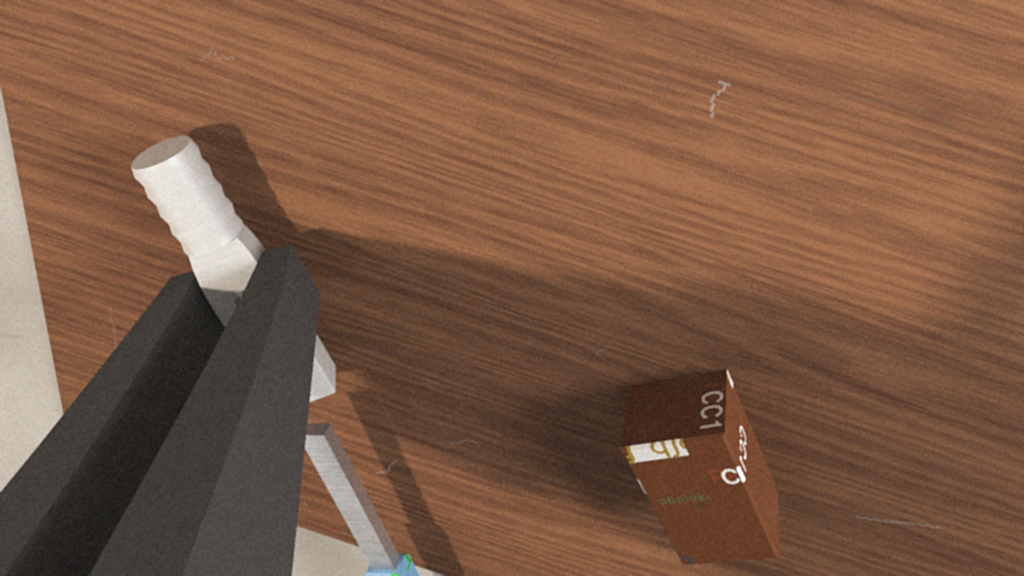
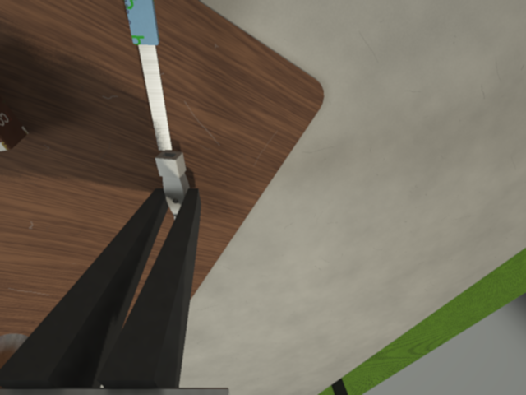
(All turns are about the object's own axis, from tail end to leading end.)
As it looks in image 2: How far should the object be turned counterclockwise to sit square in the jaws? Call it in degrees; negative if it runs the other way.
11
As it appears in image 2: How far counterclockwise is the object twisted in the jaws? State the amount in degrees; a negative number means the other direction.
-11
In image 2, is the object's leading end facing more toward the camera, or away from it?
toward
